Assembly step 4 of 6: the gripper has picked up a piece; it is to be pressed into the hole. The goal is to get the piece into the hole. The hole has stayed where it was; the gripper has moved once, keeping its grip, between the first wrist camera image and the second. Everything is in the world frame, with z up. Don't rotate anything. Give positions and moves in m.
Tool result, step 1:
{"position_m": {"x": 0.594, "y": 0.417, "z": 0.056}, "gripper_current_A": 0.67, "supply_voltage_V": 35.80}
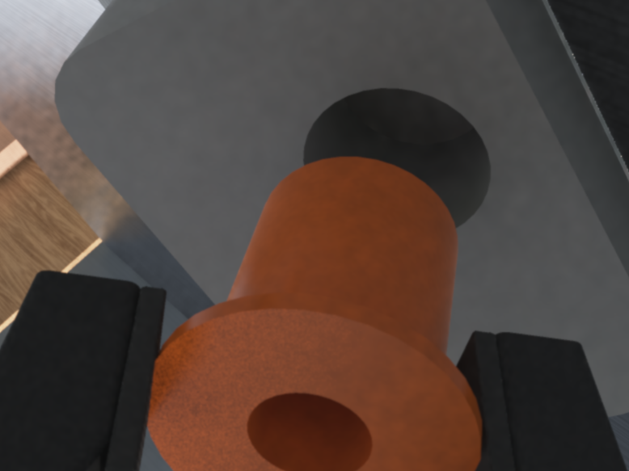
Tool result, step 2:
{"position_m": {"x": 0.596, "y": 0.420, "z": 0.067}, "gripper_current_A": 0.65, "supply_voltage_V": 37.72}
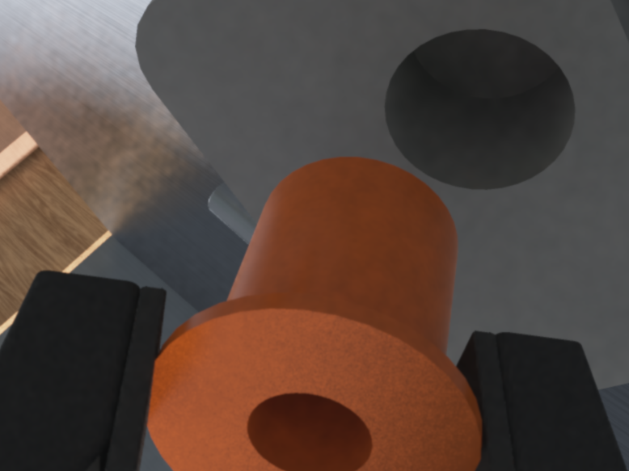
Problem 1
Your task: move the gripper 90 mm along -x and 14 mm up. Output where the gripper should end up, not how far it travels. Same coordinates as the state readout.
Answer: {"x": 0.506, "y": 0.420, "z": 0.081}
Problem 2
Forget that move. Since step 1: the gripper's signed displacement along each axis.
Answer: {"x": 0.002, "y": 0.003, "z": 0.011}
